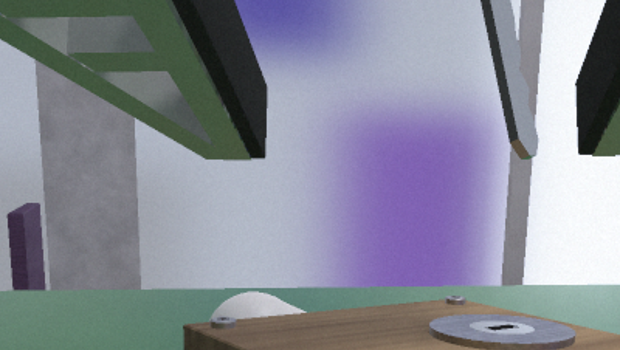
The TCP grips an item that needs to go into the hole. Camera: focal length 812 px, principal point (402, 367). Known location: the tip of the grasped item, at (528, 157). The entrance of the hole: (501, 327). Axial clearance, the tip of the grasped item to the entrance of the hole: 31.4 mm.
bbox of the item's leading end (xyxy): [520, 155, 536, 159]
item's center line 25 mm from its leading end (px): (501, 24)
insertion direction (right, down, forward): [-0.04, 0.97, 0.24]
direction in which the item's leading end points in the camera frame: [0.20, 0.98, -0.02]
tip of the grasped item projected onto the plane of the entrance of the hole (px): (516, 325)
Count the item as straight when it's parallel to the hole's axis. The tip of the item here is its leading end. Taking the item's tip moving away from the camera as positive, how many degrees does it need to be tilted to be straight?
13°
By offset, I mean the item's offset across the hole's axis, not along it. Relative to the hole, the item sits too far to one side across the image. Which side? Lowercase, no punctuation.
right
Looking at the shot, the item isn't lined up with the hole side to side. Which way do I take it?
Left
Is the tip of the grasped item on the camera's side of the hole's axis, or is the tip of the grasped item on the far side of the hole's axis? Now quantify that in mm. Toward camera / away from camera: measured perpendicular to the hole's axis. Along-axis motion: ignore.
far side, 3 mm
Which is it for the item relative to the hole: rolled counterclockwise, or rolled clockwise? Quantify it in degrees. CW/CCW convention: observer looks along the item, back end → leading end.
counterclockwise, 3 deg
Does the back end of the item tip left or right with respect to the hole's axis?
left
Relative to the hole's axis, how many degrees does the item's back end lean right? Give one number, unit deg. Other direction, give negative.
-16
